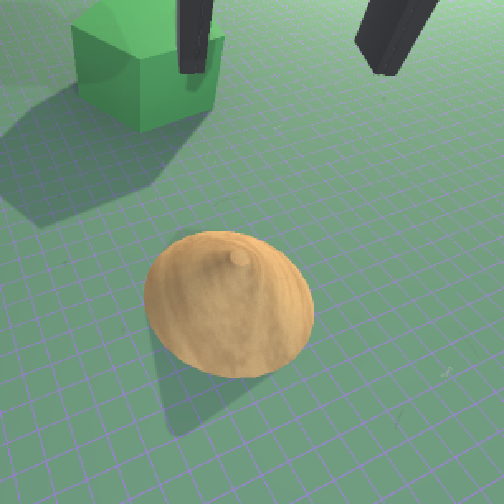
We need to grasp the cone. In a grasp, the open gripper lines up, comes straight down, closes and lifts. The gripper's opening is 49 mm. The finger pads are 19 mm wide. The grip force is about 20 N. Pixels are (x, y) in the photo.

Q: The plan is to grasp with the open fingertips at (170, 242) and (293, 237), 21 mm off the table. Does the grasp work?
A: No
